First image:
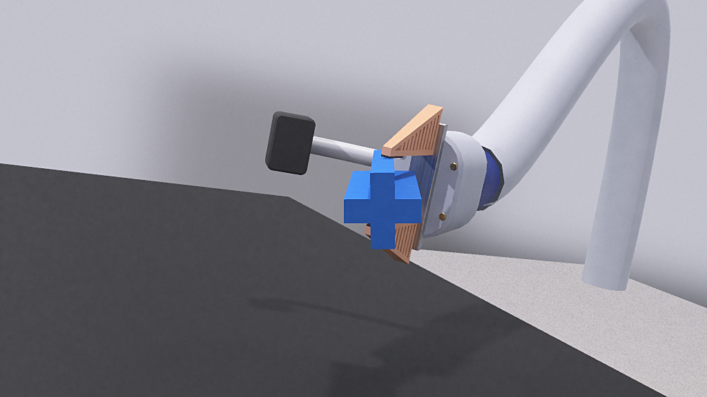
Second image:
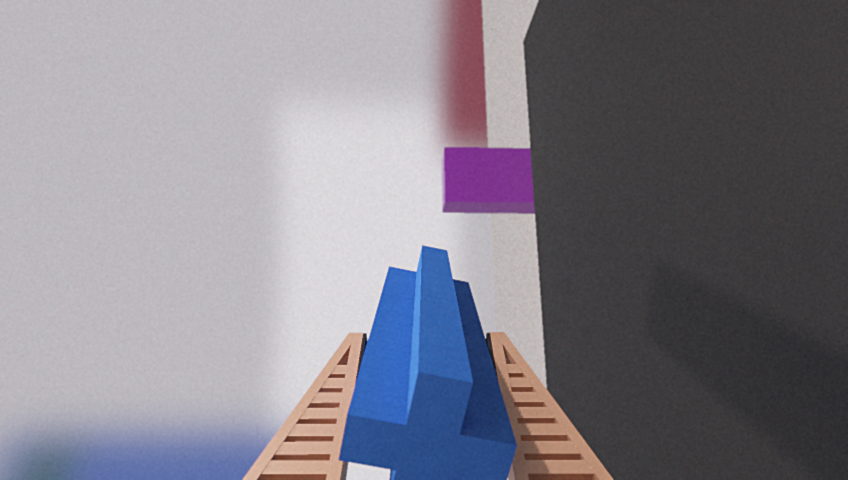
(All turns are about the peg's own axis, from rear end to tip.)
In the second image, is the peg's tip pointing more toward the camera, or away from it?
away
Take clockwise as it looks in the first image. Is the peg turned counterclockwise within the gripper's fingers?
yes
